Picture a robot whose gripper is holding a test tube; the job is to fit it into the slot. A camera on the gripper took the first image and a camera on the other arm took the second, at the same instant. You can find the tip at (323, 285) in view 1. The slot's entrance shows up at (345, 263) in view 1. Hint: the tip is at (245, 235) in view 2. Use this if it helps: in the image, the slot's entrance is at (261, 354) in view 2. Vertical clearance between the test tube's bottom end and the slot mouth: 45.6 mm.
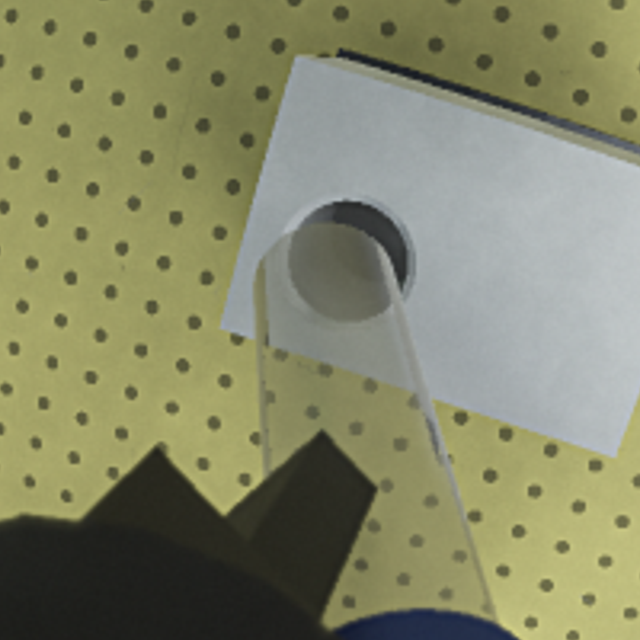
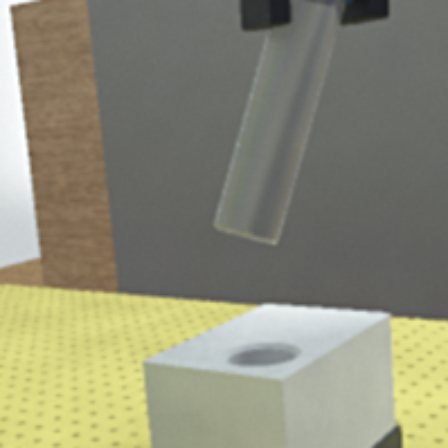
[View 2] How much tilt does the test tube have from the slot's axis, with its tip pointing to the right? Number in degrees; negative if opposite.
-20
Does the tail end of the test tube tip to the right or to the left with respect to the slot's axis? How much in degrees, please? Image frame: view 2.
20 degrees right
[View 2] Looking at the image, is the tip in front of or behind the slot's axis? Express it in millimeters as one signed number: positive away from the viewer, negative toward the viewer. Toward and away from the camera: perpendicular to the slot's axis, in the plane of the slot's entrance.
6.1
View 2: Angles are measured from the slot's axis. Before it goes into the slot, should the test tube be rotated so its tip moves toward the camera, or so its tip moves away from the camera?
It should be rotated so its tip moves away from the camera.
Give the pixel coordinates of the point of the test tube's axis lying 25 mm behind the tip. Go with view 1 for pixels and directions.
(335, 358)
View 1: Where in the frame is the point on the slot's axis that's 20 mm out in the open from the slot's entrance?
(326, 280)
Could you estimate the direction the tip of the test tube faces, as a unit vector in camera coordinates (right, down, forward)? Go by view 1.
[-0.27, -0.57, 0.78]
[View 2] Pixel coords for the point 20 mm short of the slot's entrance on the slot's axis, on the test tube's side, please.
(257, 303)
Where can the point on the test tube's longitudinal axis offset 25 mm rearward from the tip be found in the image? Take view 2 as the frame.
(262, 173)
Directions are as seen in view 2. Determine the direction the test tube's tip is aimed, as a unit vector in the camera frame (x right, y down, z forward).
[-0.27, 0.96, 0.02]
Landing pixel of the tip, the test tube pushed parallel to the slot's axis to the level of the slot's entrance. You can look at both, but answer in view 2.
(254, 350)
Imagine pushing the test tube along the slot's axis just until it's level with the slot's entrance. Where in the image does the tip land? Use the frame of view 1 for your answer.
(369, 245)
